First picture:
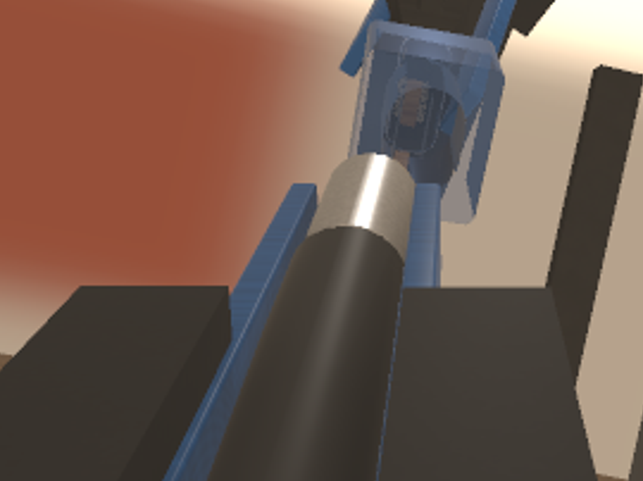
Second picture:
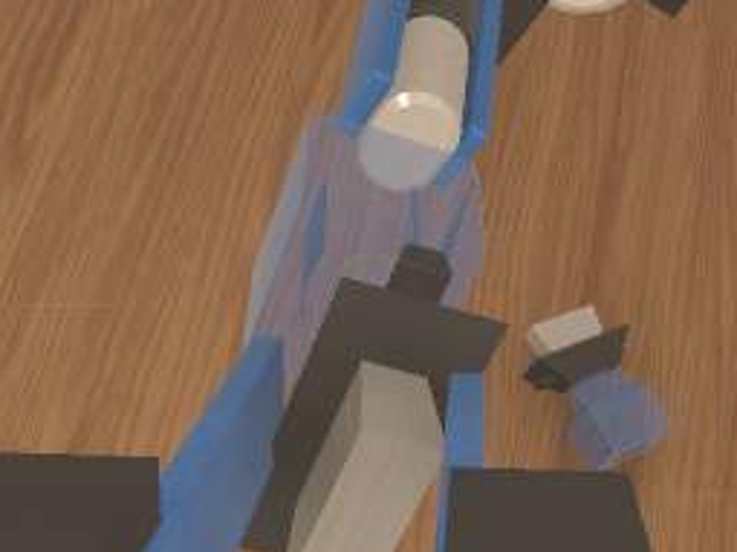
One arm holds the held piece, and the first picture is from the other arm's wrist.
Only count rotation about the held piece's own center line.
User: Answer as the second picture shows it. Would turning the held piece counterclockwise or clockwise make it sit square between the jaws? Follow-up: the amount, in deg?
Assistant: 21.0 degrees counterclockwise
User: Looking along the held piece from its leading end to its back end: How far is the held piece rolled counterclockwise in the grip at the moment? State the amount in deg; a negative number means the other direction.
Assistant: 21.0
